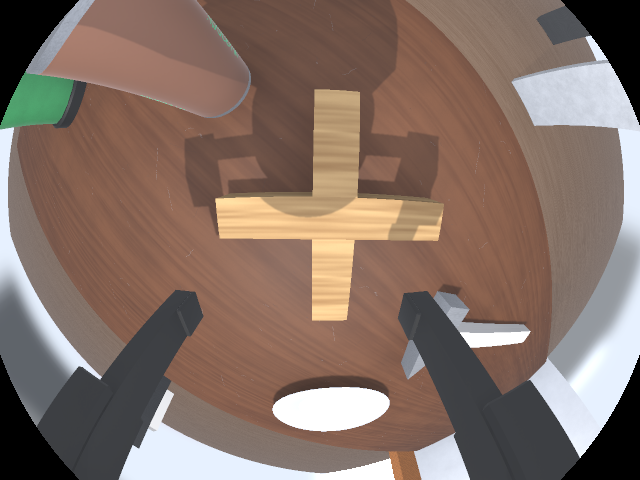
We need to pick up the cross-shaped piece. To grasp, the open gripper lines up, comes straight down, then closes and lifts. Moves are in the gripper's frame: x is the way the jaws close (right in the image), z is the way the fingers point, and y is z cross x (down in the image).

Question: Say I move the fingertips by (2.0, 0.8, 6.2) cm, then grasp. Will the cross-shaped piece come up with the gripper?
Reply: Yes

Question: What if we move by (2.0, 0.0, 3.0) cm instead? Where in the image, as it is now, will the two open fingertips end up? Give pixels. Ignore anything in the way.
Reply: (248, 278) and (412, 275)
